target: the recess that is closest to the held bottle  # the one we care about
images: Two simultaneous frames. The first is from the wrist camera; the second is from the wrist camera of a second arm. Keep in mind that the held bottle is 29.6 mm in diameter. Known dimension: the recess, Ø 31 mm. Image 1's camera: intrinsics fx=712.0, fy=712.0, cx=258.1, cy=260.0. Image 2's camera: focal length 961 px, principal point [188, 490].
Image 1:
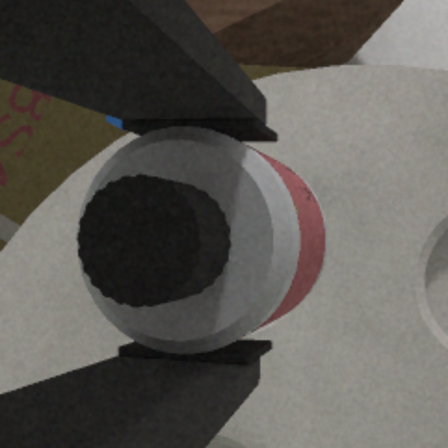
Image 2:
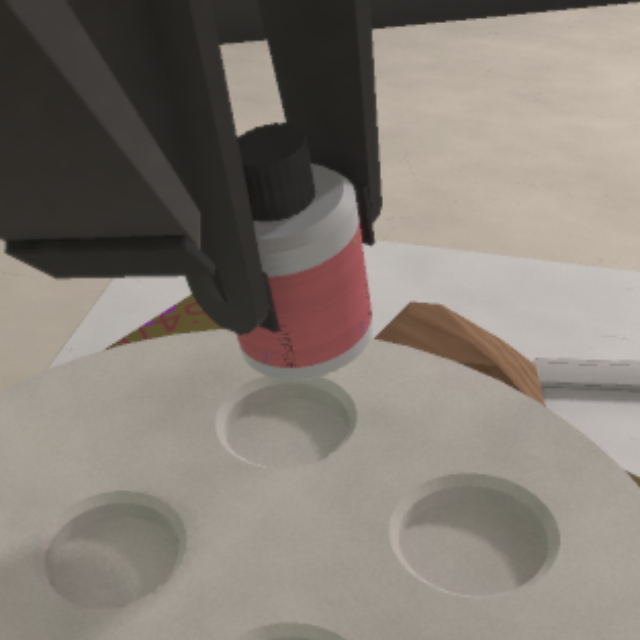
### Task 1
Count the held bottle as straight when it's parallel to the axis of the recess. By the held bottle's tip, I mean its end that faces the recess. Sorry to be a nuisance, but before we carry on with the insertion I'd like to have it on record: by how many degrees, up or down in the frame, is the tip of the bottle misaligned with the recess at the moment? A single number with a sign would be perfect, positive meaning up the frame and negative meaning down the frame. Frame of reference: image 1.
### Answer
+5.5°
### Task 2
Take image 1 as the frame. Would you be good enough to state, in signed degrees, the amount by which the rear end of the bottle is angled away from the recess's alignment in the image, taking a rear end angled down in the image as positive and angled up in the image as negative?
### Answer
+5.5°
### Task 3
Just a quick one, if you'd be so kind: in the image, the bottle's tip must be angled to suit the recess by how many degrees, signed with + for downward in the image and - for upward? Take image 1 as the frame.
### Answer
+5.5°
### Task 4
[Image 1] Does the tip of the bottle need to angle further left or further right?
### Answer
Further left
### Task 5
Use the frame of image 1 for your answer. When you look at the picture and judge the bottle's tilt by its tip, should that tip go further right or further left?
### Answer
The tip should go further left.
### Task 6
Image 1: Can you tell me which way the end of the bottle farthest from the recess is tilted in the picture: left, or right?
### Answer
Left
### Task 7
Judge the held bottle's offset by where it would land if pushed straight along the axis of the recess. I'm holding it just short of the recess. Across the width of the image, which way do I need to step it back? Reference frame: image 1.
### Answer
To the left.
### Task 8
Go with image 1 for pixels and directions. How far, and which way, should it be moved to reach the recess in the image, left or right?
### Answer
8.1 mm left
